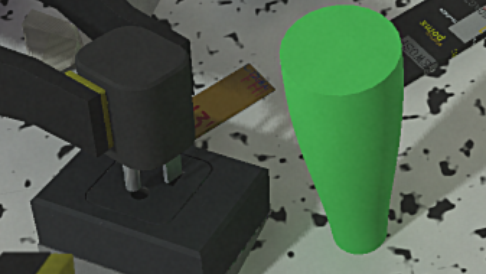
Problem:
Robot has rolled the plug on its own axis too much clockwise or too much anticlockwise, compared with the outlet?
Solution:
clockwise
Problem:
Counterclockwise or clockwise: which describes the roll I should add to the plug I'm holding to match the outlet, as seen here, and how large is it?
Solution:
Counterclockwise, 15°.
